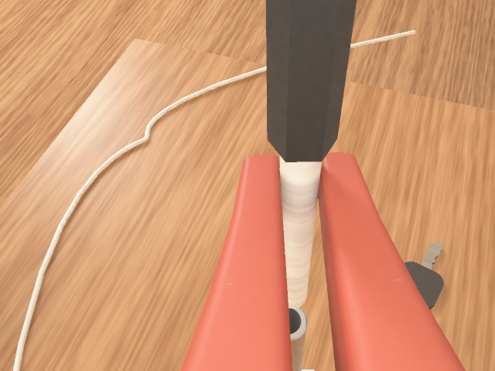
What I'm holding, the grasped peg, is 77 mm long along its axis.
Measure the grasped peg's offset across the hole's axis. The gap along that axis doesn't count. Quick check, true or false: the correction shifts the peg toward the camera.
False
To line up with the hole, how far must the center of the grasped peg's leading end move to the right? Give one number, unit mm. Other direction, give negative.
-0.9
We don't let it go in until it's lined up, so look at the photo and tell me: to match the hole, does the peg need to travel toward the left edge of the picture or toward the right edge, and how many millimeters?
Toward the left edge, 0.9 mm
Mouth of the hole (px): (286, 320)
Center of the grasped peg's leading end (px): (291, 294)
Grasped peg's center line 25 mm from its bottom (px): (296, 231)
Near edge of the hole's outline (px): (285, 334)
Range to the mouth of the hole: 14.1 cm
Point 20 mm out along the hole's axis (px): (288, 282)
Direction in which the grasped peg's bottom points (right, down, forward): [0.03, 0.63, 0.78]
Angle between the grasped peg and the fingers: 90°
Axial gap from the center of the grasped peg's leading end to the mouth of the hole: 21.2 mm
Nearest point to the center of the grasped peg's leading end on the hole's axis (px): (288, 280)
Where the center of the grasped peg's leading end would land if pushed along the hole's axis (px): (289, 334)
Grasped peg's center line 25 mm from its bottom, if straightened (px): (296, 231)
